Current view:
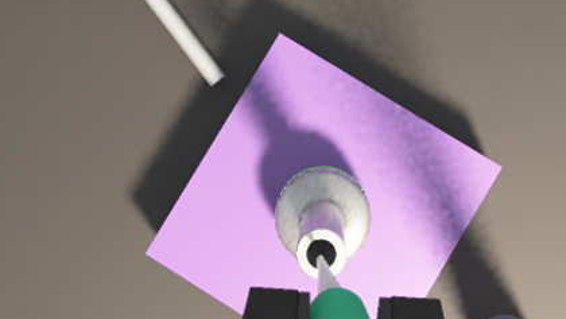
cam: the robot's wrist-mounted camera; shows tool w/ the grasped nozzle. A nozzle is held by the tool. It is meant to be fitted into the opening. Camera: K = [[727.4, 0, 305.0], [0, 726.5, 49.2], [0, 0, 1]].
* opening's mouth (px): [321, 254]
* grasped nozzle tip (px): [320, 258]
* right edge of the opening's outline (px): [336, 254]
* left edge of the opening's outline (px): [305, 254]
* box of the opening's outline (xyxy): [305, 238, 336, 270]
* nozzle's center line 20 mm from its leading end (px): [326, 279]
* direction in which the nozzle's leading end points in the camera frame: [-0.05, 0.04, 1.00]

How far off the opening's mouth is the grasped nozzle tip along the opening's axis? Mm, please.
Unclear when looking along the axis: roughly 0 to 19 mm. A side view would help.
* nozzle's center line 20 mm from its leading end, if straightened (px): [319, 278]

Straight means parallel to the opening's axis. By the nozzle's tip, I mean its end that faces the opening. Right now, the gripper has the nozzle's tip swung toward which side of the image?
Left

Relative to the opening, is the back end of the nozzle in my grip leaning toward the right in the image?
Yes

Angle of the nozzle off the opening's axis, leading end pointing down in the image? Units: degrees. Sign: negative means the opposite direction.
-1

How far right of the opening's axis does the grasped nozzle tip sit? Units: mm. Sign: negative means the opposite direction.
-0.2
